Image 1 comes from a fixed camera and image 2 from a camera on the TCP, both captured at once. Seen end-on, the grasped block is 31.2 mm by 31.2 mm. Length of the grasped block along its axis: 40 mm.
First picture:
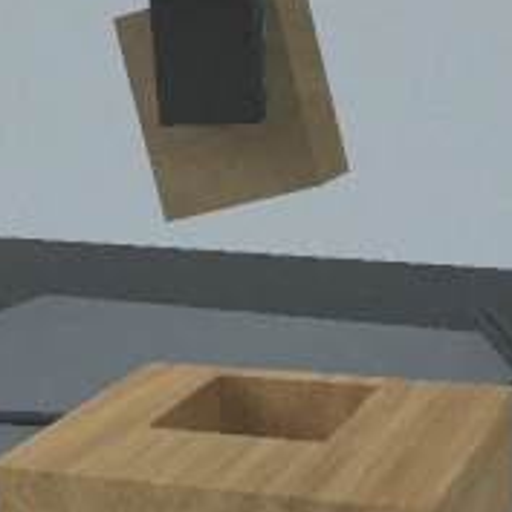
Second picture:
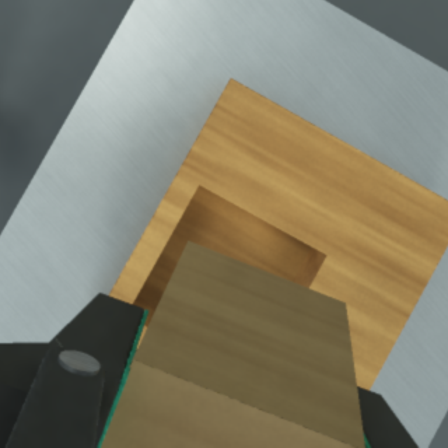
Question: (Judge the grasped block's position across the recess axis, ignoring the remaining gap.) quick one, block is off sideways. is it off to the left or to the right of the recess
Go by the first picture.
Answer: to the right
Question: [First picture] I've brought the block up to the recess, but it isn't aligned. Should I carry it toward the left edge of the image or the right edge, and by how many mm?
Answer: The left edge, 0.6 mm
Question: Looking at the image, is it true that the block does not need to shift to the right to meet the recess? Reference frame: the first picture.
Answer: Yes
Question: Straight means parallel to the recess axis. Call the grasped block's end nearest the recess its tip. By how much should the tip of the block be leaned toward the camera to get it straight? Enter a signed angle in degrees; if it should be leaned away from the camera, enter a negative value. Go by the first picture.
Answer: -7°
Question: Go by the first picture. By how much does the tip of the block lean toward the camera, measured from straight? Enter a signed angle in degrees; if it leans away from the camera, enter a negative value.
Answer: 7°
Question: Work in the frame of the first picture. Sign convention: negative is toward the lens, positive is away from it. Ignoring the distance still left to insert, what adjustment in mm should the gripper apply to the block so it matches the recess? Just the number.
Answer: 0.6
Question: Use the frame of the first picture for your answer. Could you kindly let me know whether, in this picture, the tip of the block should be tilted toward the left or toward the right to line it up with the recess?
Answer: The tip should be tilted toward the left.
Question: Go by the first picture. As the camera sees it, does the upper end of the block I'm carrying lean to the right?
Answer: No
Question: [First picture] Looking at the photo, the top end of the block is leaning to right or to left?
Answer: left
